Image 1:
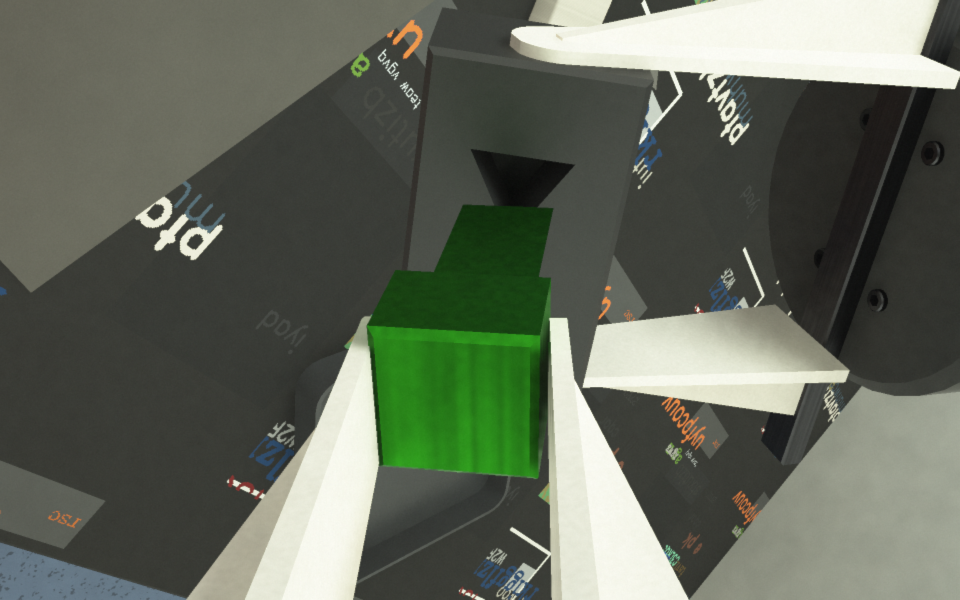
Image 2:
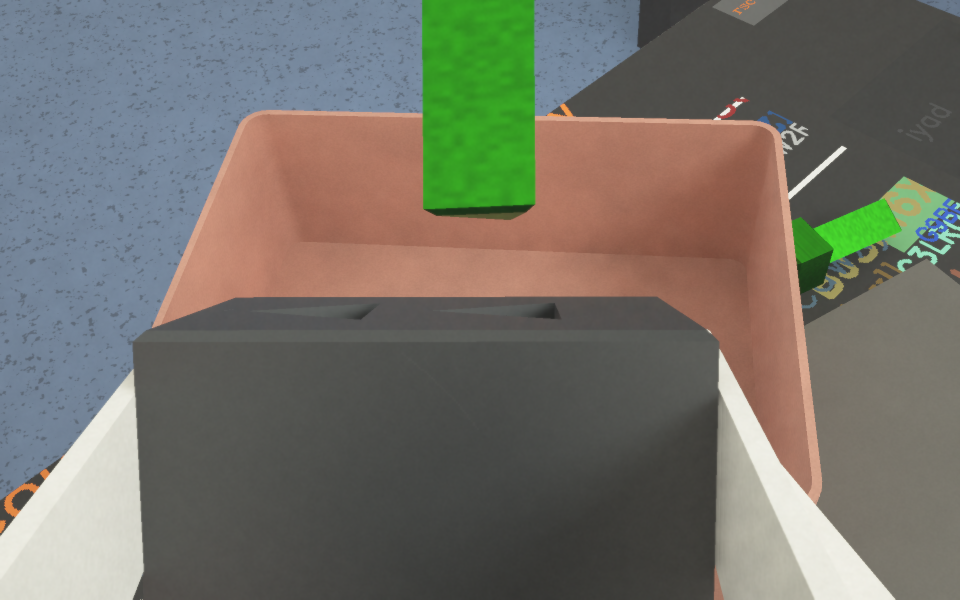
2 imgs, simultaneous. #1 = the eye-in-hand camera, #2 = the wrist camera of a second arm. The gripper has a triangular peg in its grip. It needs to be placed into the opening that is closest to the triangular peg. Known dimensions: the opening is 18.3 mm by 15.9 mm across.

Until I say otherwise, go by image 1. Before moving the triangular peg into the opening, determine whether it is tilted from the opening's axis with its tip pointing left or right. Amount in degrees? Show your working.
Tip at (508, 228)
50 mm back along its center line: (458, 392)
If it were straight, that would be at (500, 397)
The difference has a component of 42.1 px left
At about 8.28 px/mm, that's 42.1 / 8.28 = 5.1 mm
Its rear end leans asin(5.1 / 50) = 6° that way, so its tip points right
Answer: Right, 6°
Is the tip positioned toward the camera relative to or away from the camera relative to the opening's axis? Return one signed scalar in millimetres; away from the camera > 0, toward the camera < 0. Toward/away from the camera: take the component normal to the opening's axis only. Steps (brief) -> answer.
Image 1: tip at (508, 228), opening at (518, 185)
Image 2: tip at (491, 216), opening at (516, 310)
Let g be the gap along the axis, d the offset away from image 1's camera, and s the offset to the right in image 1
s ≈ -1.3 mm
In image 1 it looks 7.1 mm out along the axis: 0.37 g + 0.93 d + 0.01 s = 7.1
In image 2 it looks 11.9 mm out along the axis: 0.99 g - 0.01 d - 0.11 s = 11.9
Solving: g = 11.9 mm, d = 2.9 mm
Answer: 2.9
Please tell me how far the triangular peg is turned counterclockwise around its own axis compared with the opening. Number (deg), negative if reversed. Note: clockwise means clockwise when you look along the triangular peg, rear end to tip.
9
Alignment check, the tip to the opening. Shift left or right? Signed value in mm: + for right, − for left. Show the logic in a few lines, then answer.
Tip at (508, 228), opening at (518, 185)
Gap along the axis ≈ 11.9 mm
Pushed straight in, it lands at (510, 200)
Its miss has a component of 7.3 px left
Scale that way ≈ 5.7 px/mm
Offset = 7.3 / 5.7 = 1.3 mm
Answer: 1.3
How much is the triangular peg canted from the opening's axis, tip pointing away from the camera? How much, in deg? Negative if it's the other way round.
0
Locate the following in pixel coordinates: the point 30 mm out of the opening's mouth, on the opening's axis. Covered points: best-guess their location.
(515, 260)
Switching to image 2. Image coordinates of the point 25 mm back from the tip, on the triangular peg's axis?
(489, 18)
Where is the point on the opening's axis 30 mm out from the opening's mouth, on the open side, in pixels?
(515, 68)
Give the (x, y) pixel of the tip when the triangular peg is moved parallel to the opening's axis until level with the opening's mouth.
(491, 309)
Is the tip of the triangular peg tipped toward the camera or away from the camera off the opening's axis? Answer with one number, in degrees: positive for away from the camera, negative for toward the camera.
-6
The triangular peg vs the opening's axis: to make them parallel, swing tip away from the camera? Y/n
Yes
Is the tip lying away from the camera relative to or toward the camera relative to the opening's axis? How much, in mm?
Away, 0.9 mm
